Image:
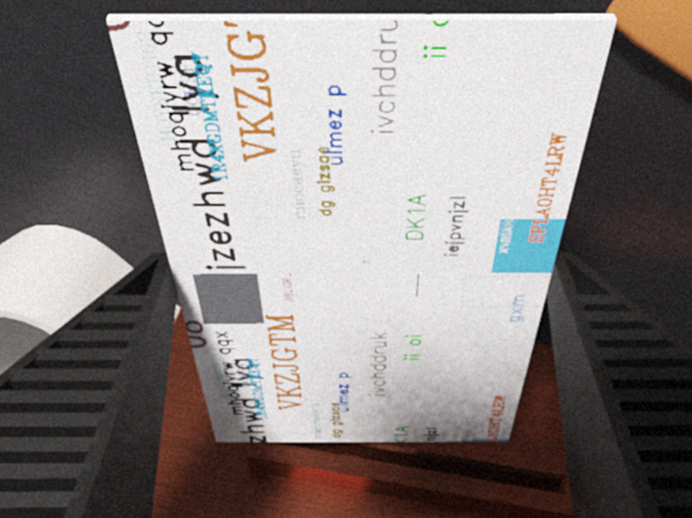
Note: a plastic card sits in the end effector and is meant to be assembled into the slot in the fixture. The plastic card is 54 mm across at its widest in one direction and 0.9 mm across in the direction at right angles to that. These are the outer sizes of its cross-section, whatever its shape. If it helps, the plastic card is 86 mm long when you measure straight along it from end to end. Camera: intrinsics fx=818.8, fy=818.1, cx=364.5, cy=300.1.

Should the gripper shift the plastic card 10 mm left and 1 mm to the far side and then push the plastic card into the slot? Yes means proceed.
No. That move goes the wrong way. Twist the plastic card 12 deg clockwise, as seen from its back end. Shift the plastic card 10 mm right and 1 mm to the far side. Then slide it straight in.
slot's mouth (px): (416, 458)
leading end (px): (362, 440)
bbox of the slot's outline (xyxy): [275, 428, 562, 490]
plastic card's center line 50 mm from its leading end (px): (362, 252)
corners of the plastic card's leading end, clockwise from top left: (224, 438), (500, 437), (500, 442), (224, 442)
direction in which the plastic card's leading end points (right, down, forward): [0.00, 0.65, 0.76]
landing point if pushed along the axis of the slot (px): (362, 462)
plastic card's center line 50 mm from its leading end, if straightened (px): (362, 252)
